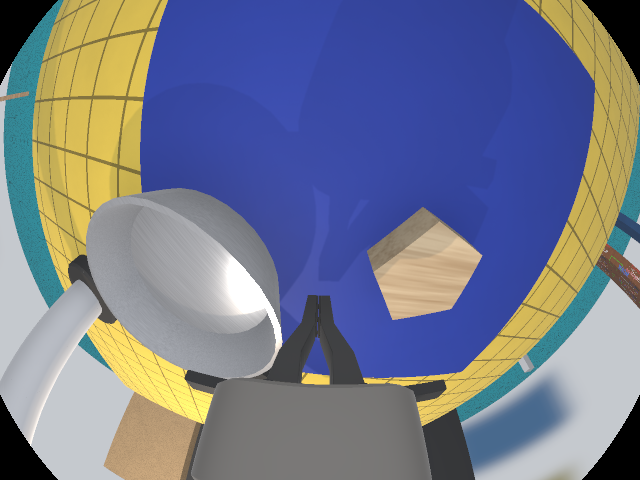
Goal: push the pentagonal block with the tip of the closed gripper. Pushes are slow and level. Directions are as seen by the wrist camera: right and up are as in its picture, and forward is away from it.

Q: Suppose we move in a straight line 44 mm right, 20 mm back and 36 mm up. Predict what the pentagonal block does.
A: It slides, and turns clockwise by about 30° (seen from above).

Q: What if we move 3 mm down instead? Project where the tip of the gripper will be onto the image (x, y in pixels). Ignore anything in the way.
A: (318, 310)

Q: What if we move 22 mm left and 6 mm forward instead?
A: (285, 302)

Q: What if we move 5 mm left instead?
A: (310, 305)

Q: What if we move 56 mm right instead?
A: (405, 302)
